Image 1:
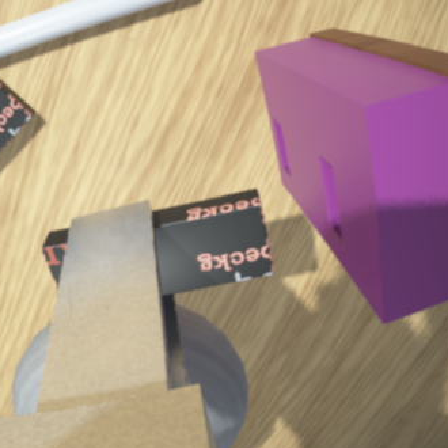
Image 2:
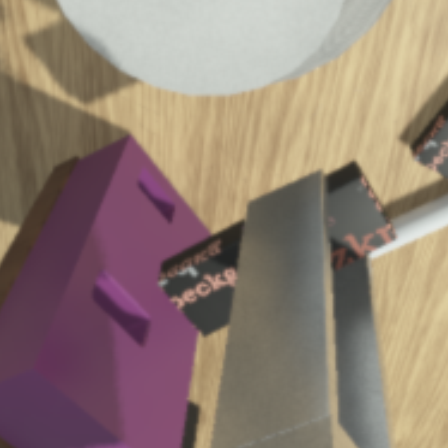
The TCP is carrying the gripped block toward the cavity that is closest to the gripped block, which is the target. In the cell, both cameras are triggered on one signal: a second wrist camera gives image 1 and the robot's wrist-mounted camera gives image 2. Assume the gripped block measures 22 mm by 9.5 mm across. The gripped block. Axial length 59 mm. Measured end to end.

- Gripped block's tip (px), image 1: [266, 231]
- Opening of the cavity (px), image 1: [331, 200]
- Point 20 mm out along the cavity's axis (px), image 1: [263, 219]
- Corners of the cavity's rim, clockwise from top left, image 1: [319, 156], [332, 168], [341, 243], [329, 228]
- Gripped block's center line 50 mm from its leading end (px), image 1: [85, 267]
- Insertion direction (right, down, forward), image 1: [0.96, -0.26, -0.11]
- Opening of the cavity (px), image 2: [123, 308]
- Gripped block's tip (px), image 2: [182, 300]
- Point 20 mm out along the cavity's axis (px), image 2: [183, 282]
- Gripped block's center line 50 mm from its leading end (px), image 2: [347, 214]
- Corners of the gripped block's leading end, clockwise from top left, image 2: [161, 263], [204, 314], [202, 336], [157, 284]
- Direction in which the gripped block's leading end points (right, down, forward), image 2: [-0.88, 0.47, 0.10]
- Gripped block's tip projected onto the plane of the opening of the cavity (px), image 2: [117, 327]
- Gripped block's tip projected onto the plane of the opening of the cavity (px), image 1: [339, 209]

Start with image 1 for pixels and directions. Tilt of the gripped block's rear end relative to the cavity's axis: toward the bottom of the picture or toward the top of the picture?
Up

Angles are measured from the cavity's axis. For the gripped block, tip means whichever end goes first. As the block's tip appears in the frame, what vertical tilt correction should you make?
Tip tilted up

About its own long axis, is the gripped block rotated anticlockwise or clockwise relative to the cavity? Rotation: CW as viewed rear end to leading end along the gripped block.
Clockwise

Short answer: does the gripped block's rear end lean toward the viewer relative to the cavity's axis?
No

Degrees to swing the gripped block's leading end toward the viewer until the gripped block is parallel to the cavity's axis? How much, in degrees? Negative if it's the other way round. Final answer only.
-6

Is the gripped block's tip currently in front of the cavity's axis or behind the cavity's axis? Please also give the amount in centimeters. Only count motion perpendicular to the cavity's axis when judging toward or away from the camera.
In front, 0.6 cm

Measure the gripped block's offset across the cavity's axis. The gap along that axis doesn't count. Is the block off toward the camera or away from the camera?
toward the camera

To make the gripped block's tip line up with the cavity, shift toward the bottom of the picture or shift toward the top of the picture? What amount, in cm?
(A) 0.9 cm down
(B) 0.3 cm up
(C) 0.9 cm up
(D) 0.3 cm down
B

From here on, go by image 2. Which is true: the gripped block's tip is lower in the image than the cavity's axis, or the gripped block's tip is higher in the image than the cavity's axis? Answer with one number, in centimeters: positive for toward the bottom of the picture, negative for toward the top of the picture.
0.4

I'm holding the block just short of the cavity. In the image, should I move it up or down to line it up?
up
